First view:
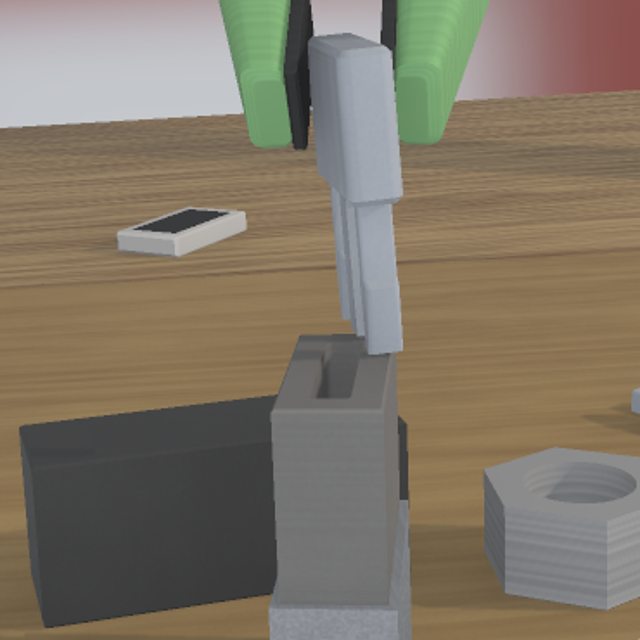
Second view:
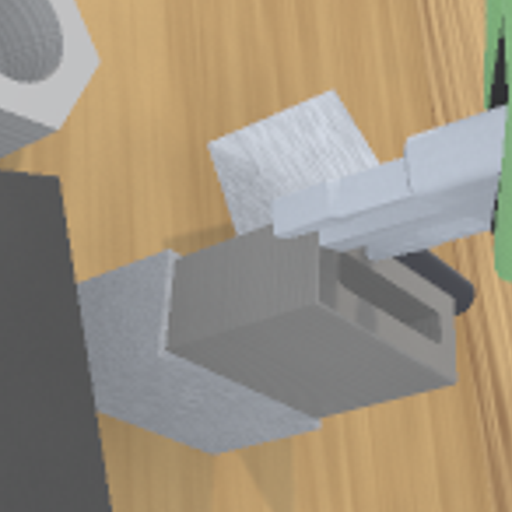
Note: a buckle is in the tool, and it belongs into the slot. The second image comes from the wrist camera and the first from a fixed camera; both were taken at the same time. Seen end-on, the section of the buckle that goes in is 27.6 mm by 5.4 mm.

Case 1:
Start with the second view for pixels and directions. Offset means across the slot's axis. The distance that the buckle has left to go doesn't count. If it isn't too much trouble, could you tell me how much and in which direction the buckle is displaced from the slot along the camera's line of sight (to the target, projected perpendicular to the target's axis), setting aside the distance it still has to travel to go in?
13 mm toward the camera
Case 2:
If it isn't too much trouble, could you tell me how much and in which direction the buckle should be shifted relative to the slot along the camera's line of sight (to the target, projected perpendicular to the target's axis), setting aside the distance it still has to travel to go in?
13 mm away from the camera
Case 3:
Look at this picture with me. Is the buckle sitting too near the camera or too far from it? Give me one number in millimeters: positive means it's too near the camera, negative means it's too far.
+13 mm
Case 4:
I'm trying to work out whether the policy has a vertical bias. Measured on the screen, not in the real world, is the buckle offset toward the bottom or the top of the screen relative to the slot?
Top
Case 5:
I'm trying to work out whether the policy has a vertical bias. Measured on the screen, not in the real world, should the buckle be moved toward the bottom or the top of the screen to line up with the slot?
Bottom
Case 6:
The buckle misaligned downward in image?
No
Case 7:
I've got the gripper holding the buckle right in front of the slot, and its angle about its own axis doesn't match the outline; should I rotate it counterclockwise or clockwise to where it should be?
Rotate it 15° clockwise.
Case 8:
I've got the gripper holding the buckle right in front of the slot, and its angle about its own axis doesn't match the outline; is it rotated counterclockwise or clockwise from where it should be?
It's rotated 15° counterclockwise from where it should be.
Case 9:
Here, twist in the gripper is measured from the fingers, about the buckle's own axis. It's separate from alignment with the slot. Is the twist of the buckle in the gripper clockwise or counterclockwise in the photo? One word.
counterclockwise
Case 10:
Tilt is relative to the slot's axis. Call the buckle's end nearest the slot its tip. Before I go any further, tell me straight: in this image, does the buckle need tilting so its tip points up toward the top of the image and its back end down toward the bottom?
No
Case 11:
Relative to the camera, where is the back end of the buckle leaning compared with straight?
Toward the camera
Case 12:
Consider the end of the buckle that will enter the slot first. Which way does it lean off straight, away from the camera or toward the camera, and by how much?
Away from the camera, 2°
